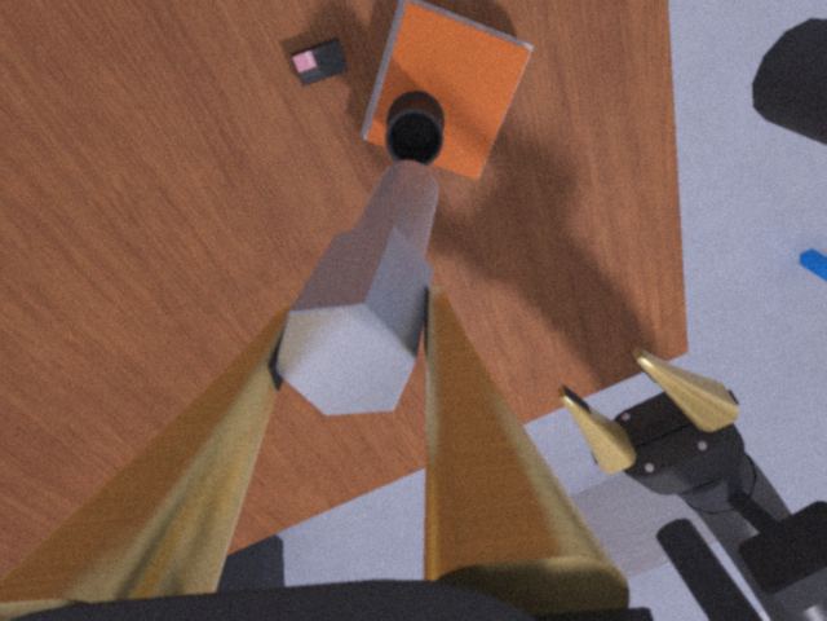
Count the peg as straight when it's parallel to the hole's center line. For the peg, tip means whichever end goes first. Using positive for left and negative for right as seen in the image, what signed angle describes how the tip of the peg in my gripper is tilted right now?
-5°

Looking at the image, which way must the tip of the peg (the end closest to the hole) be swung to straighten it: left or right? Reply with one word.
left

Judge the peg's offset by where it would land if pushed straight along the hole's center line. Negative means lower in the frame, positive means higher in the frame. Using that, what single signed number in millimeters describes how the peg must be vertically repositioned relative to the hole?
+1 mm

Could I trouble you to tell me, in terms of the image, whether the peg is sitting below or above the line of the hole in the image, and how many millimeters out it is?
Below, 1 mm

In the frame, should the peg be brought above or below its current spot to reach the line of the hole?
Above
